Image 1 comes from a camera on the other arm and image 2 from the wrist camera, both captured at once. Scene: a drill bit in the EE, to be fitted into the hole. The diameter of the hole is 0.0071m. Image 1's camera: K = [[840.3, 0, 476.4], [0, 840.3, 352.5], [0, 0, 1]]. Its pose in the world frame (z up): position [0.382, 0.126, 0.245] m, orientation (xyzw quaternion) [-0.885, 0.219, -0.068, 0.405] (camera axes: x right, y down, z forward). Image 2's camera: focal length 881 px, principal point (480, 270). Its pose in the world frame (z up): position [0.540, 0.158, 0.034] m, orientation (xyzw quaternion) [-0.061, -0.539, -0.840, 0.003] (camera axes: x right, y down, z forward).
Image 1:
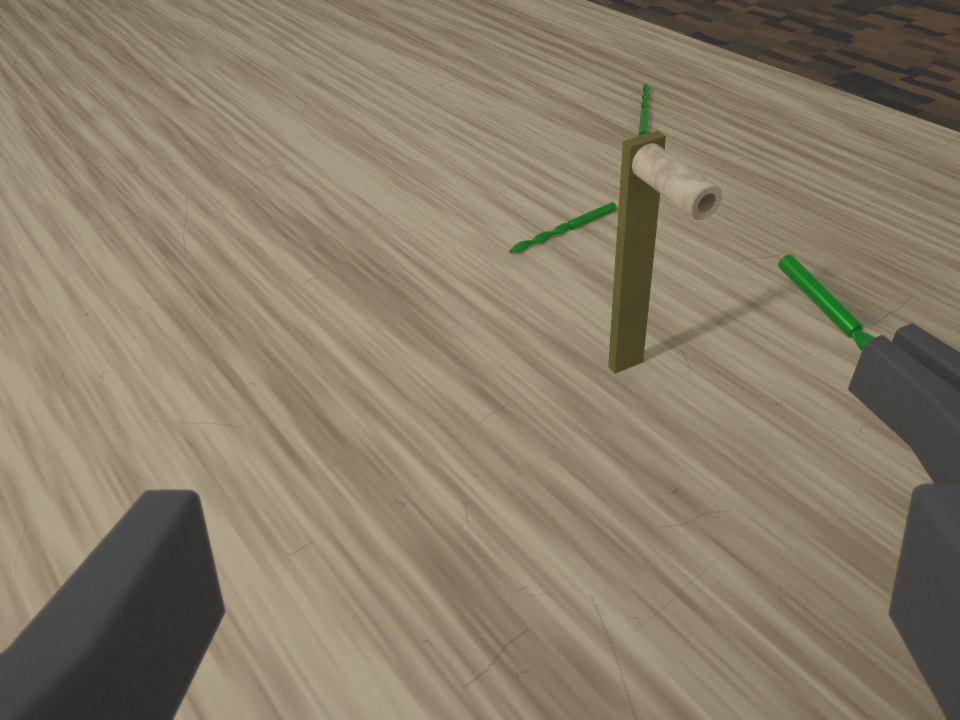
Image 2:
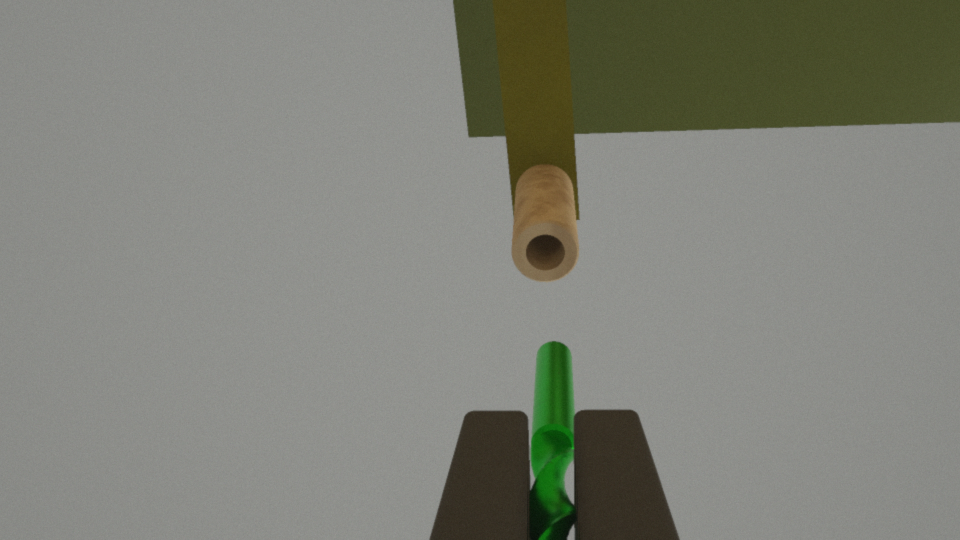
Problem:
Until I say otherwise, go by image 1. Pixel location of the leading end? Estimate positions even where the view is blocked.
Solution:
(784, 259)
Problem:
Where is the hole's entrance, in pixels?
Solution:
(706, 203)
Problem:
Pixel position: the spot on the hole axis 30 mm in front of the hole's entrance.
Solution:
(770, 249)
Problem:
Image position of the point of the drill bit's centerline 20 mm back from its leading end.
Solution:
(830, 306)
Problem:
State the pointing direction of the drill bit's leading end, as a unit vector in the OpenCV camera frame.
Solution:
[-0.45, -0.71, 0.55]
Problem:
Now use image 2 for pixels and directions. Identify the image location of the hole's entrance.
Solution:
(545, 252)
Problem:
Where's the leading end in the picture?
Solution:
(554, 356)
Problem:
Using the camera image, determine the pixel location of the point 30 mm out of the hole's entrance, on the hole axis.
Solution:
(546, 331)
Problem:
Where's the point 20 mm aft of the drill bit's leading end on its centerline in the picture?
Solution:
(553, 410)
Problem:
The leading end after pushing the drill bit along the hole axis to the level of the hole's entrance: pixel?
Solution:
(551, 255)
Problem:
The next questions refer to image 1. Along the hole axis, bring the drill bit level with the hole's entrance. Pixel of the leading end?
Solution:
(704, 202)
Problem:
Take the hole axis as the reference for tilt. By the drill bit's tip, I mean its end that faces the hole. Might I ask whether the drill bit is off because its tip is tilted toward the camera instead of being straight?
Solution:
Yes
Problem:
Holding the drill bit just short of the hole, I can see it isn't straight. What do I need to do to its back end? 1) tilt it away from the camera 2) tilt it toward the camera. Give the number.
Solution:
2
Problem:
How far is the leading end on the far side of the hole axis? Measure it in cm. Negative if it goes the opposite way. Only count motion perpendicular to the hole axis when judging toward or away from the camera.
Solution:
-0.11
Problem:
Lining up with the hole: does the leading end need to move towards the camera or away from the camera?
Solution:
Away
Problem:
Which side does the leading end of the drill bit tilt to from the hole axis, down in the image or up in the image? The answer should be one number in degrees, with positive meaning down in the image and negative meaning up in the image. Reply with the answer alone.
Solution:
-8
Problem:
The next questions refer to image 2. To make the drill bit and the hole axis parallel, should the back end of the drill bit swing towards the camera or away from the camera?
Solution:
Away
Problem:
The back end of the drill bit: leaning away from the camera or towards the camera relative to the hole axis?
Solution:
Towards
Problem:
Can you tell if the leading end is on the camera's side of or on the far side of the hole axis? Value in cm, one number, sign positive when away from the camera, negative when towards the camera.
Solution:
0.05
